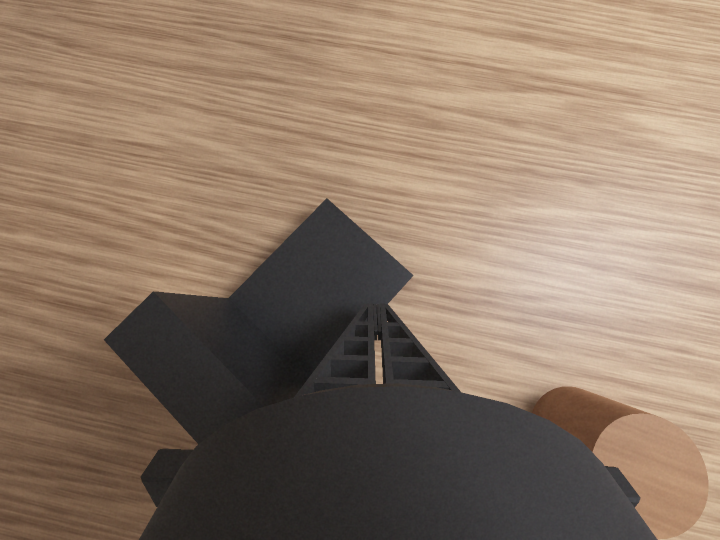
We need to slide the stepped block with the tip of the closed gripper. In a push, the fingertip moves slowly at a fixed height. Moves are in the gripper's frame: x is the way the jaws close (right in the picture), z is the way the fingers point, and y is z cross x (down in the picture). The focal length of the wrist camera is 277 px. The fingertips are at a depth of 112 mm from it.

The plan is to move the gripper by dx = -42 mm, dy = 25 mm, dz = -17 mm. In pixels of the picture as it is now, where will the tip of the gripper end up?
[267, 382]

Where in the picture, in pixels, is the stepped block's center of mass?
[278, 328]

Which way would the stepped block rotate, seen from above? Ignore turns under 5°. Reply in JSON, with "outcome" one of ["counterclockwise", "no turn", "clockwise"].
{"outcome": "clockwise"}

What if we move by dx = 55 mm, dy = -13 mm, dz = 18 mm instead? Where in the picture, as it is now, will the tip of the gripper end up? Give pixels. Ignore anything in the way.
[502, 264]

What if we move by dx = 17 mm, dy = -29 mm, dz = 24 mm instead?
[415, 223]

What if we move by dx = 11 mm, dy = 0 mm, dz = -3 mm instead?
[404, 313]

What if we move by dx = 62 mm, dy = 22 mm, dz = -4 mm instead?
[522, 362]
